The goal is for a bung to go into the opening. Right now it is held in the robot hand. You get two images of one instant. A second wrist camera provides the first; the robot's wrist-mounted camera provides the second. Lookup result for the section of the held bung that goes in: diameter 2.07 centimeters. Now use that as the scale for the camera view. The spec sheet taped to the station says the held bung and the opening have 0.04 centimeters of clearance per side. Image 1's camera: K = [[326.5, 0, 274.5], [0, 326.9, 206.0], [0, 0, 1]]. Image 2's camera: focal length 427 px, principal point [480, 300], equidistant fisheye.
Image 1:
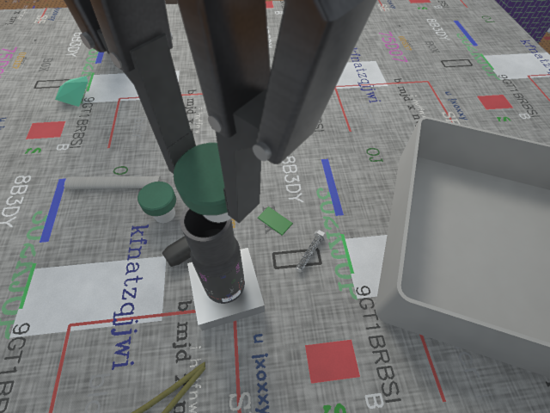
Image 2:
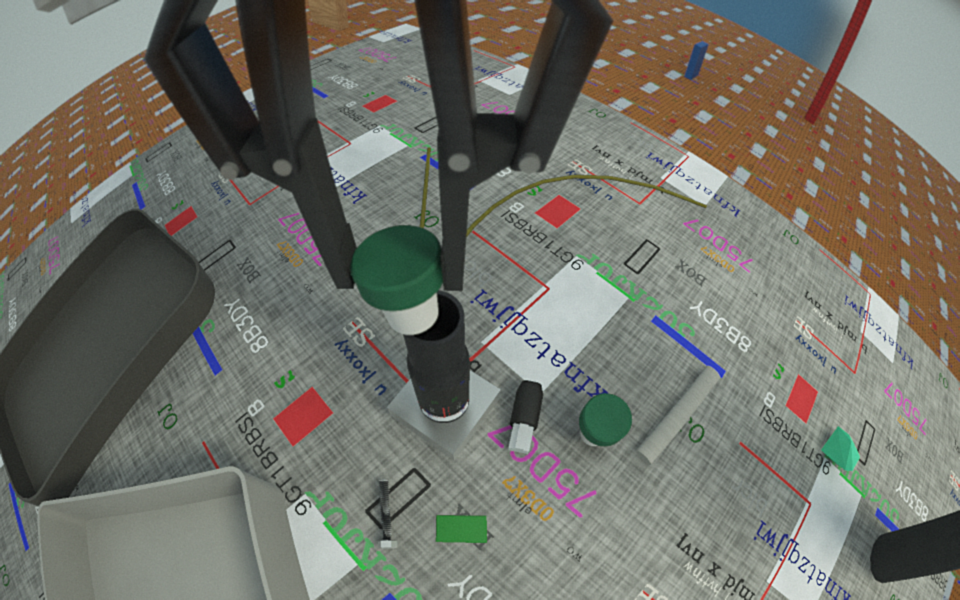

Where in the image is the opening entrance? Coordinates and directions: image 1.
[205, 218]
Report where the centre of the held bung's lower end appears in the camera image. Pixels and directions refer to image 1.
[219, 204]
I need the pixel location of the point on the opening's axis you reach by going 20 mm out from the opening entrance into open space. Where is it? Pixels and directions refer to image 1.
[198, 195]
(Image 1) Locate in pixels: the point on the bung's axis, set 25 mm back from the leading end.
[212, 177]
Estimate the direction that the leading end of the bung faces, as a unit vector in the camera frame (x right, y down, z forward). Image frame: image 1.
[-0.03, 0.43, 0.90]
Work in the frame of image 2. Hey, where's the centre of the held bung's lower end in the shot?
[412, 313]
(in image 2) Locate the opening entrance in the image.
[432, 316]
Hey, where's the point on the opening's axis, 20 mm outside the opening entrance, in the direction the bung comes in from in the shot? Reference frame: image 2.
[427, 286]
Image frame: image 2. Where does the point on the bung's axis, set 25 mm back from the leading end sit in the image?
[397, 264]
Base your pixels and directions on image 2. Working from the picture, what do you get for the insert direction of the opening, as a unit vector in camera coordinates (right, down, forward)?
[-0.02, 0.55, 0.83]
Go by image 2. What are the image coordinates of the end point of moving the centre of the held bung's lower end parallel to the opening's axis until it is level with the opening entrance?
[416, 329]
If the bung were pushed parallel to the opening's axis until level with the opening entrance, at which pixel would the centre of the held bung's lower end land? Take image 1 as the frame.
[222, 217]
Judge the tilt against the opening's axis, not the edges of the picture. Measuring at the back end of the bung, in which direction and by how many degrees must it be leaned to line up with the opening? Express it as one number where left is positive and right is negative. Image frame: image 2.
-4°
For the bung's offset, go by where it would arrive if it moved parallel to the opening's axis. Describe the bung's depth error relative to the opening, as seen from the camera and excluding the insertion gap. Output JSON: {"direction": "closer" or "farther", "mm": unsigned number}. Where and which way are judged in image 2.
{"direction": "closer", "mm": 4.5}
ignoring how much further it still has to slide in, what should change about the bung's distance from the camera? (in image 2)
make it farther
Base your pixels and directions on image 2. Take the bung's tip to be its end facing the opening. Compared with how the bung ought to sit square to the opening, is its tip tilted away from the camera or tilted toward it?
Toward it
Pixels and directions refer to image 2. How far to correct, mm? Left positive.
-6.8 mm
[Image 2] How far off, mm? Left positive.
6.8 mm
